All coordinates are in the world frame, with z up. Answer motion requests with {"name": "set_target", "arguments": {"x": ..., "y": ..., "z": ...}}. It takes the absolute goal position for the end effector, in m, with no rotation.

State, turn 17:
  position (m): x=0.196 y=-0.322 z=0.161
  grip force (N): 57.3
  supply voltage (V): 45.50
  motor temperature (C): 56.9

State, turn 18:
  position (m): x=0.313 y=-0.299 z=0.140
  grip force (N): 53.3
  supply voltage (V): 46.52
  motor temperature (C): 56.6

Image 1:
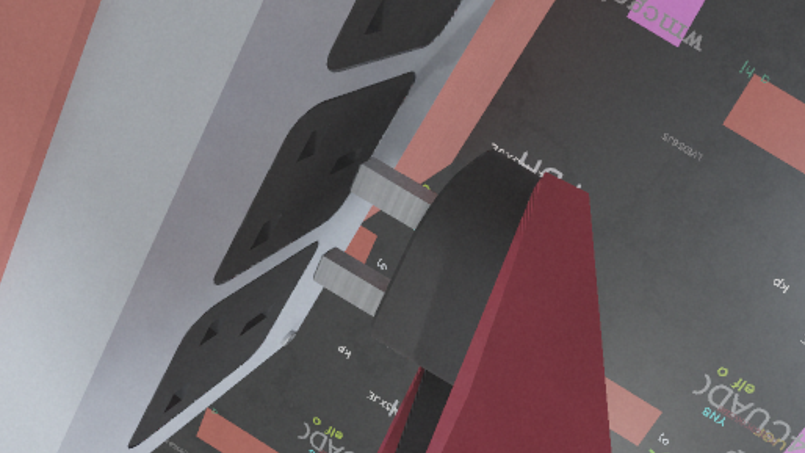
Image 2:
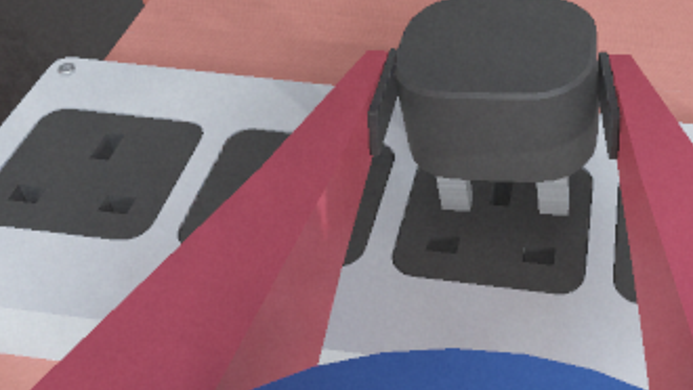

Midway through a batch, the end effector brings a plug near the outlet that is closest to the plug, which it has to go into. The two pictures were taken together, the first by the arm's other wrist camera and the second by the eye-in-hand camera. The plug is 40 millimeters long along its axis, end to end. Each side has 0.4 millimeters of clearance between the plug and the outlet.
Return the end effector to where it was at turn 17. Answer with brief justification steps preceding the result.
Now at x=0.313 y=-0.299 z=0.140
Move by x=-0.117 y=-0.023 z=0.021
x: 0.313 - 0.117 = 0.196
y: -0.299 - 0.023 = -0.322
z: 0.140 + 0.021 = 0.161
Final answer: {"name": "set_target", "arguments": {"x": 0.196, "y": -0.322, "z": 0.161}}

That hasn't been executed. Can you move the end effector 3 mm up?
{"name": "set_target", "arguments": {"x": 0.313, "y": -0.299, "z": 0.143}}
